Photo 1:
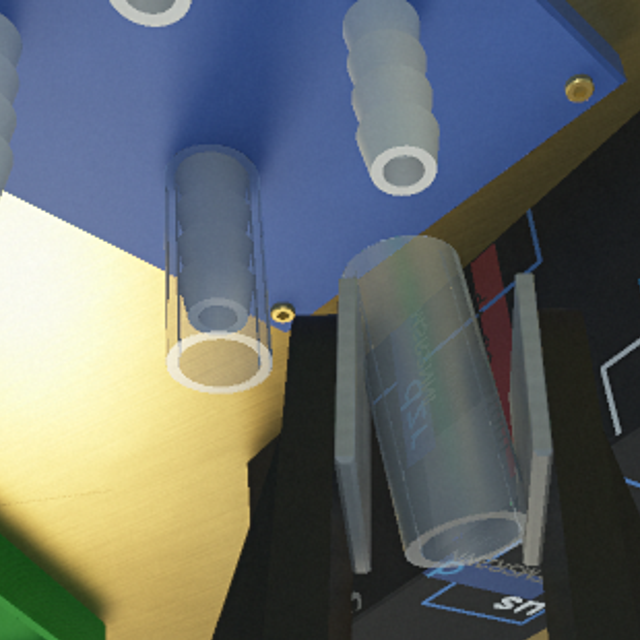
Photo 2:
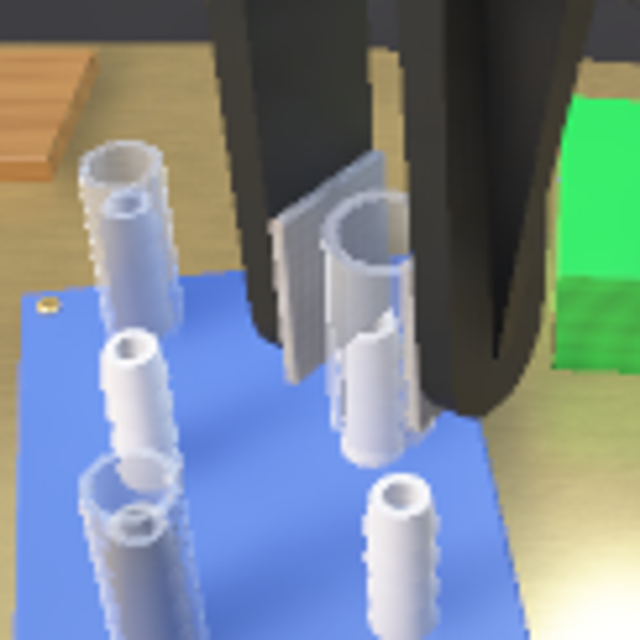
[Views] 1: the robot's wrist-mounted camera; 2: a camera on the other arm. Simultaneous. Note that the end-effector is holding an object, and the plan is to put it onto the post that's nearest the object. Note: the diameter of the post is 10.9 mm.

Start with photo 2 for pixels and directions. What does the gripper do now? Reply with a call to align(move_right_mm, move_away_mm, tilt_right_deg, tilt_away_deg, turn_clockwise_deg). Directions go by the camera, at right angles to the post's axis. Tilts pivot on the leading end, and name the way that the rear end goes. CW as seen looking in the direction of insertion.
align(2.1, -1.0, -1, 8, 0)
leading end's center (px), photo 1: [400, 271]
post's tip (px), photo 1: [403, 171]
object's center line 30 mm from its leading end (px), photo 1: [458, 492]
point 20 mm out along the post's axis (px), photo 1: [422, 292]
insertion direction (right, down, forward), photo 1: [-0.16, -0.86, 0.48]
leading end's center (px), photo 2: [383, 411]
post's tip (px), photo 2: [400, 495]
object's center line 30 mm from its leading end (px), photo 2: [383, 264]
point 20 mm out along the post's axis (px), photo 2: [398, 395]
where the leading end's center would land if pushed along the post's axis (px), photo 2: [385, 490]
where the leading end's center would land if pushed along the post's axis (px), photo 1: [386, 175]
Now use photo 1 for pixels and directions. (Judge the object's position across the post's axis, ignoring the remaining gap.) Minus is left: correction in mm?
2.3 mm
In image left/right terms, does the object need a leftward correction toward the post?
No
